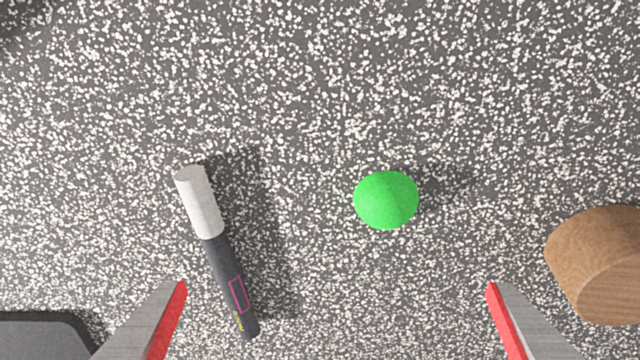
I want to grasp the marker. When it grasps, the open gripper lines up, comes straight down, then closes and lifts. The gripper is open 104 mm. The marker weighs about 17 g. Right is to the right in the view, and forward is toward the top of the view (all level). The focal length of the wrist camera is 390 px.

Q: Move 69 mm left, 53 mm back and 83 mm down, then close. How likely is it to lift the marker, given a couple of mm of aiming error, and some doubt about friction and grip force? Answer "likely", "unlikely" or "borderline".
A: likely

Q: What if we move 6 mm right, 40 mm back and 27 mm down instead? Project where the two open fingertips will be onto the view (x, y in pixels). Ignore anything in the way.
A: (234, 296) and (459, 298)

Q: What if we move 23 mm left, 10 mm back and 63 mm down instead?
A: (184, 197) and (393, 197)

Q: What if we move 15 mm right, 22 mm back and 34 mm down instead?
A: (251, 259) and (483, 260)
